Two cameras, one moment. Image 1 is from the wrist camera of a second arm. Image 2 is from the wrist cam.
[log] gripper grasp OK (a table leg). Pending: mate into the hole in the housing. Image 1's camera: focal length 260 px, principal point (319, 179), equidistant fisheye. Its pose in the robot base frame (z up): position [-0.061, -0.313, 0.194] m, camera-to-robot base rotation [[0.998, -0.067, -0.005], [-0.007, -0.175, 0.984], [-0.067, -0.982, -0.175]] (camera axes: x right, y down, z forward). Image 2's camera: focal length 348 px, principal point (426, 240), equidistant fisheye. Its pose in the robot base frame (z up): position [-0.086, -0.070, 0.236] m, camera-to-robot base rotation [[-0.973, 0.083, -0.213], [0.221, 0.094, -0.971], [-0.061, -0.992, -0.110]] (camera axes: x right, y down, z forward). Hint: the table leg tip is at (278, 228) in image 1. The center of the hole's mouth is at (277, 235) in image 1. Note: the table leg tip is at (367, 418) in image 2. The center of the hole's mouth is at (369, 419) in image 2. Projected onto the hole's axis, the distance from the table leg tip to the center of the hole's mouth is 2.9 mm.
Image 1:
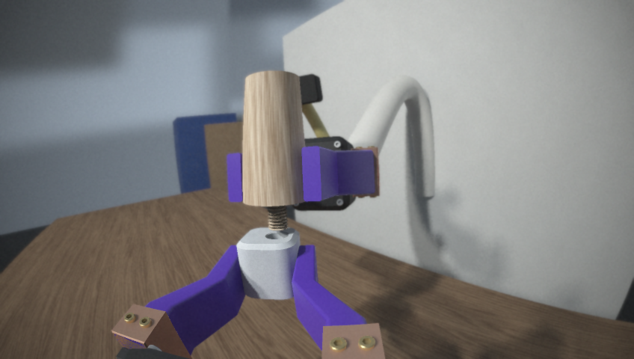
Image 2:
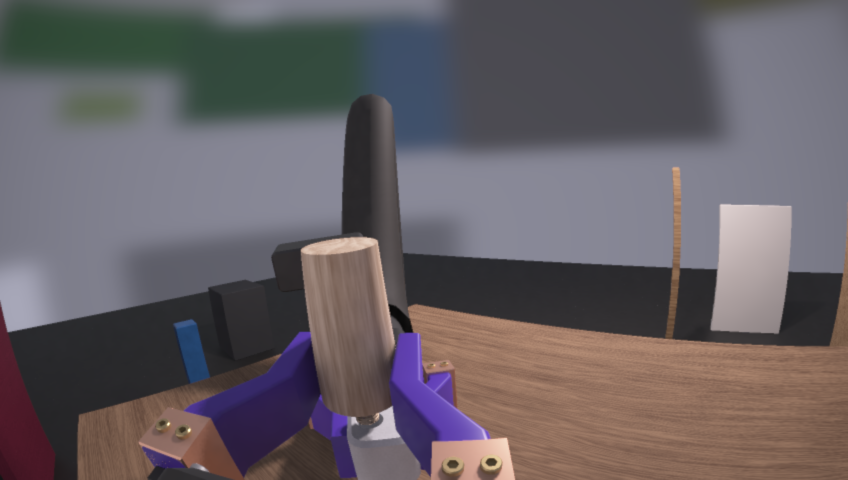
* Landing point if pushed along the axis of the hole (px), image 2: (368, 423)
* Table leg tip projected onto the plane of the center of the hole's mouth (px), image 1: (279, 233)
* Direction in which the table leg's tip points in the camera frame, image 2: [0.07, 0.98, 0.19]
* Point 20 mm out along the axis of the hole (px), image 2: (362, 381)
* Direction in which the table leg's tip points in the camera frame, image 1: [0.04, 0.99, 0.10]
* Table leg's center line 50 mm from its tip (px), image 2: (347, 309)
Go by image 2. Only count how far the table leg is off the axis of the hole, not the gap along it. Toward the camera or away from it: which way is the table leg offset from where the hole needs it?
Toward
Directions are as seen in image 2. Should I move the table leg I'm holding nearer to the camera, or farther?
I should move it farther.
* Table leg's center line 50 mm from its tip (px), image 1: (273, 125)
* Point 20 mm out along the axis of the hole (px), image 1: (273, 194)
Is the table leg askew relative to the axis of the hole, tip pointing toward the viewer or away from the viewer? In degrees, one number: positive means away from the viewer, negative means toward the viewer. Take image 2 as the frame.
1
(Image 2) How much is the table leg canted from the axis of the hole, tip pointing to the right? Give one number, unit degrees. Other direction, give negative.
1
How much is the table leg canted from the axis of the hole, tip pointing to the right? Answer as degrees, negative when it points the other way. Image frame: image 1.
-1
